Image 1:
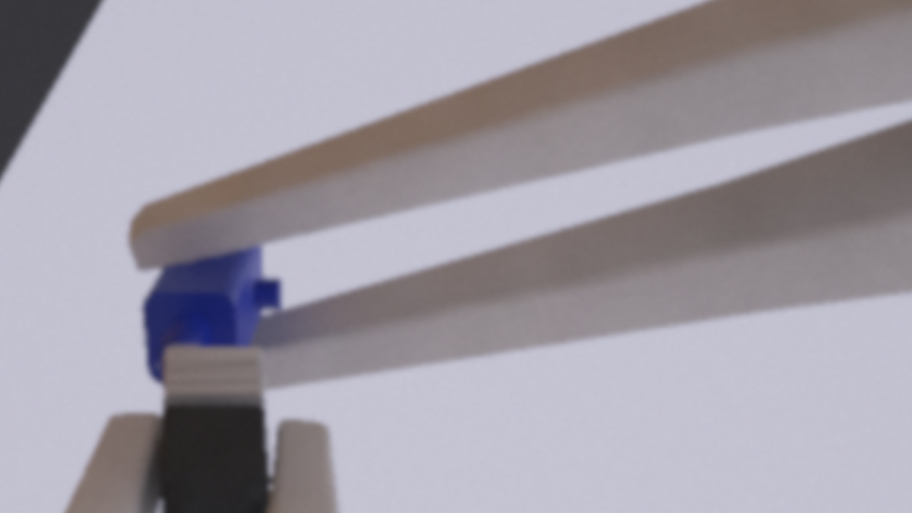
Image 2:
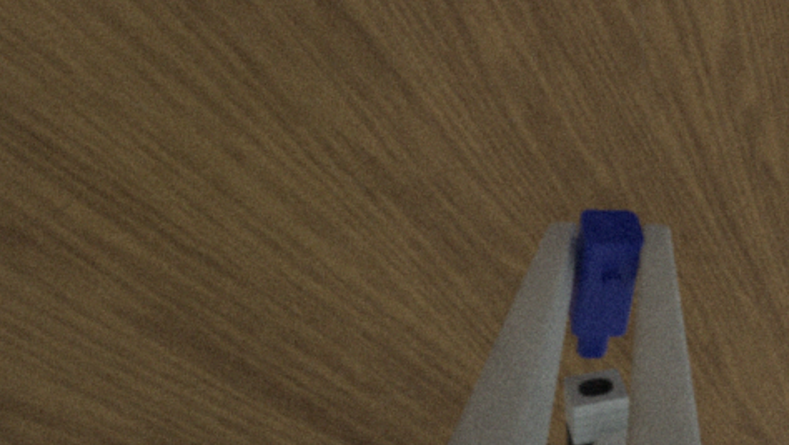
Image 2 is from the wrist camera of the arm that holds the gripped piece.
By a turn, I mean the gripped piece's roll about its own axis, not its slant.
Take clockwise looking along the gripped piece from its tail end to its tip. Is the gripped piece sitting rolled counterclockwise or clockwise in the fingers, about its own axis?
Counterclockwise
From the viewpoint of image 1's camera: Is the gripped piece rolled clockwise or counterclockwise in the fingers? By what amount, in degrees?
Clockwise, 12 deg
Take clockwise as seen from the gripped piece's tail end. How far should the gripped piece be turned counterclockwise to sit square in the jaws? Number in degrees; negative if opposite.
-12
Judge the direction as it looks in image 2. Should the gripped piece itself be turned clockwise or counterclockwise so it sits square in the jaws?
Clockwise
